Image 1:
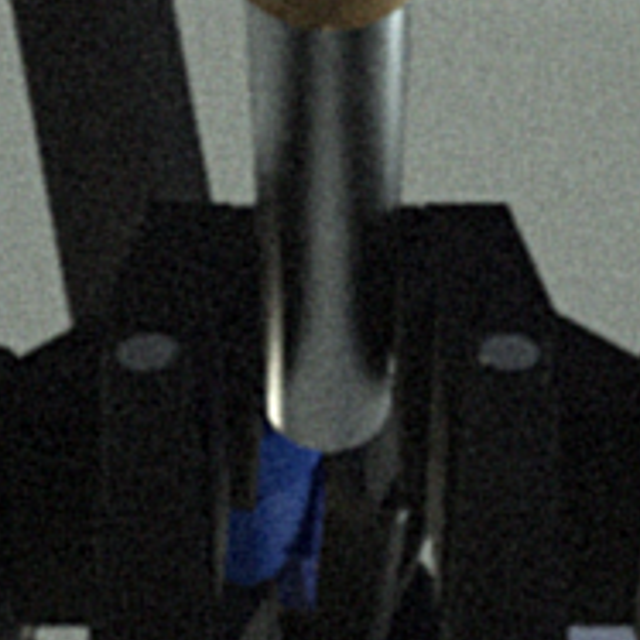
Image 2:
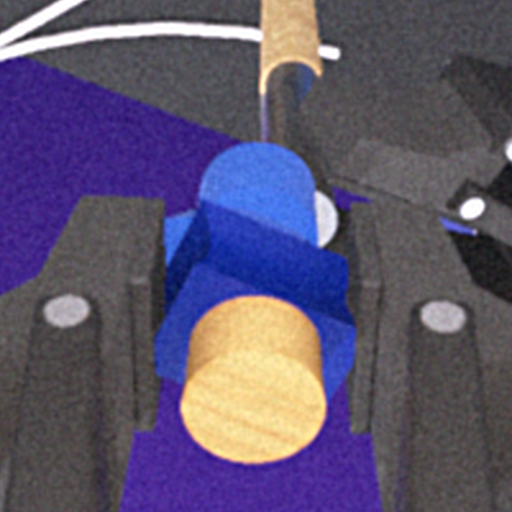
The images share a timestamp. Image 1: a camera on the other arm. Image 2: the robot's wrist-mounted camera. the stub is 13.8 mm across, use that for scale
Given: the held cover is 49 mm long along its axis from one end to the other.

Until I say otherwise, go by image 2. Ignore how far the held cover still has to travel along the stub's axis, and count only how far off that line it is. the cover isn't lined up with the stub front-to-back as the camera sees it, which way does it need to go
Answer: back, away from the camera

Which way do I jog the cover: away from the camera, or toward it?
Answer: away

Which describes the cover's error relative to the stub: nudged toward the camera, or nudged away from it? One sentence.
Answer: It's nudged toward the camera.

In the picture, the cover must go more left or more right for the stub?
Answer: More right

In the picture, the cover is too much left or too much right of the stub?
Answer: Too much left
